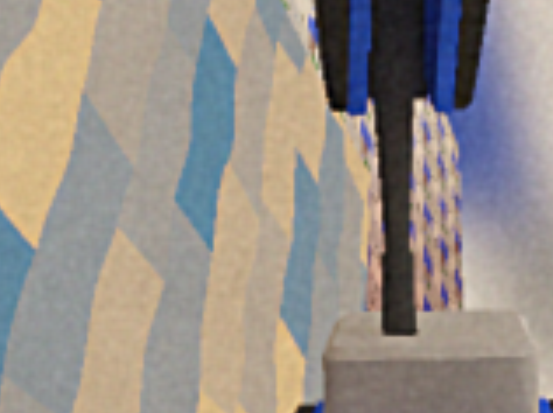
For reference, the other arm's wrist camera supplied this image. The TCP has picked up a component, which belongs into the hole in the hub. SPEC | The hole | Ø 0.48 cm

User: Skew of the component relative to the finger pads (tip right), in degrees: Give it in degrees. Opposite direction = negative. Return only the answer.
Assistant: 0.0
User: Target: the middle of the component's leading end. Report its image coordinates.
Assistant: [399, 330]
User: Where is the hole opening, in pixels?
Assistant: [400, 332]
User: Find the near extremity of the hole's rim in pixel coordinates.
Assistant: [400, 336]
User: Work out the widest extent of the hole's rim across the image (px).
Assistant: 39 px
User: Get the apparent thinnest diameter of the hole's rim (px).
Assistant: 8 px
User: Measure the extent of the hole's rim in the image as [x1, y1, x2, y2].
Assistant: [381, 328, 419, 336]
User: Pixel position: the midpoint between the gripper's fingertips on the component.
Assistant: [392, 89]
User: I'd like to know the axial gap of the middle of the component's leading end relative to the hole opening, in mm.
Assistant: 0 mm
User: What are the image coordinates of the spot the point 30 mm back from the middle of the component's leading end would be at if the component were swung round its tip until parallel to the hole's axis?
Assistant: [393, 84]
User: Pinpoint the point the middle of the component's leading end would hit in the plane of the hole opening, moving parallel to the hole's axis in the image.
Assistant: [399, 331]
